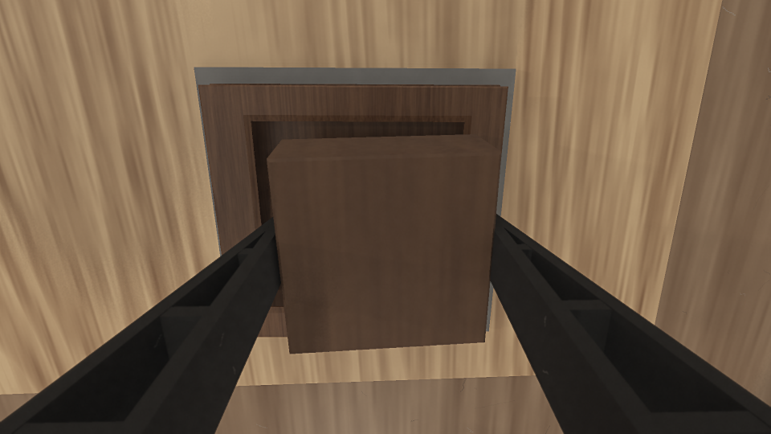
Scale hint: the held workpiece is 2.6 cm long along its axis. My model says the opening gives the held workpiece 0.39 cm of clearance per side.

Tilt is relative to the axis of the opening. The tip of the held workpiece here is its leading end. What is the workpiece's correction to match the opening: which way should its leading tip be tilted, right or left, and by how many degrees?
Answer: Right, 4 degrees
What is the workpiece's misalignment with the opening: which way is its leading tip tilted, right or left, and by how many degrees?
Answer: Left, 4 degrees
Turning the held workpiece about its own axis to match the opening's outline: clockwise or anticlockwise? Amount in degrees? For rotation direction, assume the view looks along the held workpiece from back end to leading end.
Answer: 1 degree clockwise
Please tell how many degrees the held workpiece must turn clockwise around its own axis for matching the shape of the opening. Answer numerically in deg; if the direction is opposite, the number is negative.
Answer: 1
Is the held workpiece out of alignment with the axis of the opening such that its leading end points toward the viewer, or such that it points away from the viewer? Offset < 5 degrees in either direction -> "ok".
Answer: ok
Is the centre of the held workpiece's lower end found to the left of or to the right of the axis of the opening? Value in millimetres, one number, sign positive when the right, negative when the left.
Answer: 7
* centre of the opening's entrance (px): (359, 222)
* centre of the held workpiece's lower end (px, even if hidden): (381, 225)
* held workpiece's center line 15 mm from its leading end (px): (384, 244)
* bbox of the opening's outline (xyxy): [250, 121, 464, 308]
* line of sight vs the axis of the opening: 21 degrees
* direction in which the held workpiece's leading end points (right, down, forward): [-0.07, -0.36, 0.93]
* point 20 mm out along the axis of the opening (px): (356, 246)
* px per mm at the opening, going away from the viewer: 2.8
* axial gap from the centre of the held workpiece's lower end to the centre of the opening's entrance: 3 mm
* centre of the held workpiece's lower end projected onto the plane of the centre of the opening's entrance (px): (381, 222)
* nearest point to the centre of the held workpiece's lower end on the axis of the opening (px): (359, 225)
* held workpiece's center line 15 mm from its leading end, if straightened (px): (381, 243)
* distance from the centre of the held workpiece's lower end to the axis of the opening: 7 mm
